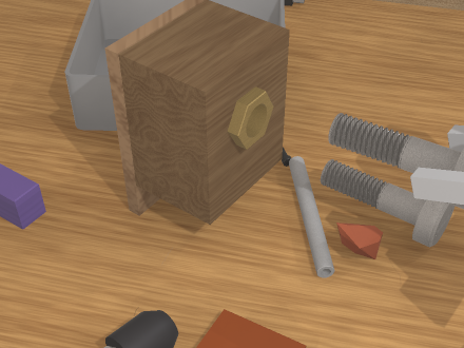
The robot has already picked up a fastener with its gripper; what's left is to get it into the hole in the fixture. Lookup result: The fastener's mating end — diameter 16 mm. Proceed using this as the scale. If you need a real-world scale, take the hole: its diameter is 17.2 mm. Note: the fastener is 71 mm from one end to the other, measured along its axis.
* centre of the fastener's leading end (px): (335, 128)
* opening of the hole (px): (256, 120)
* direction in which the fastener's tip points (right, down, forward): [-0.85, -0.36, 0.38]
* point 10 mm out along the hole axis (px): (273, 128)
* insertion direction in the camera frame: [-0.81, -0.42, 0.41]
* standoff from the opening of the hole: 33.9 mm
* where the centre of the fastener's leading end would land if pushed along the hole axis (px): (275, 103)
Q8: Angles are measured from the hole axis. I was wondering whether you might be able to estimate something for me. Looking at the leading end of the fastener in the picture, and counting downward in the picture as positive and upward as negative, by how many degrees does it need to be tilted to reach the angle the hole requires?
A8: -4°
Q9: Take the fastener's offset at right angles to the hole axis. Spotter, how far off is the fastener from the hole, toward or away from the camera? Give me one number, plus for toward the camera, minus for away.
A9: -11.6 mm
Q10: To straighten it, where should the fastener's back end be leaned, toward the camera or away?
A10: It should be leaned toward the camera.
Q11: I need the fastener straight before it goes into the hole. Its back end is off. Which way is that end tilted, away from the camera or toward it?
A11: Away from the camera.
